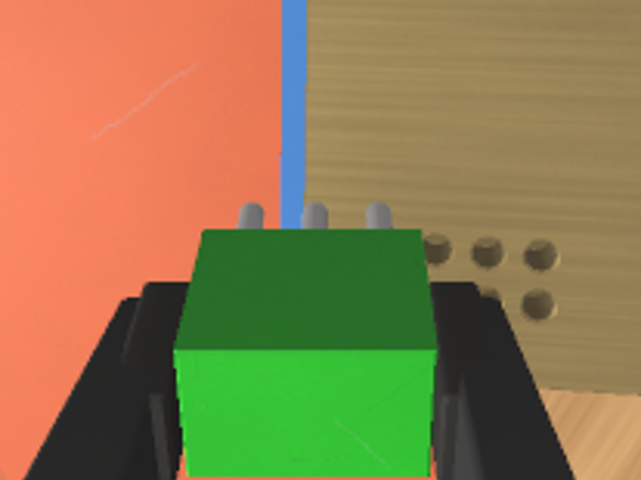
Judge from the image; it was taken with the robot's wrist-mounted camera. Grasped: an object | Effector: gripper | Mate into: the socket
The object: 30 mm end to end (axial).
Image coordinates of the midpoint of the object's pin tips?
x=315, y=238
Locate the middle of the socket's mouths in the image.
x=487, y=278
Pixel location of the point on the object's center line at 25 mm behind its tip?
x=309, y=382
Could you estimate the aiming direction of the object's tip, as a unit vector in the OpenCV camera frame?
[0.00, -0.43, 0.90]
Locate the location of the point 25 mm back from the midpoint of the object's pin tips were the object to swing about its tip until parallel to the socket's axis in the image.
x=282, y=321
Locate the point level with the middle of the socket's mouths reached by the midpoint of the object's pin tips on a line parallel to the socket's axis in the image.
x=336, y=187
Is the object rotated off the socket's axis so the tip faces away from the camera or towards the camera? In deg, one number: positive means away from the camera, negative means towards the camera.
-16
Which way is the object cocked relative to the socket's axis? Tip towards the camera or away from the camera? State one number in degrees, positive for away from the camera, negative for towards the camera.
-16
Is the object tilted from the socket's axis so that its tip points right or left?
Left
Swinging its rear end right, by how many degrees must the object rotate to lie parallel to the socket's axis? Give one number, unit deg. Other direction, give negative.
-7
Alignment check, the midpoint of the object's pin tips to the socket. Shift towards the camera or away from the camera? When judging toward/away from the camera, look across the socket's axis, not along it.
Away
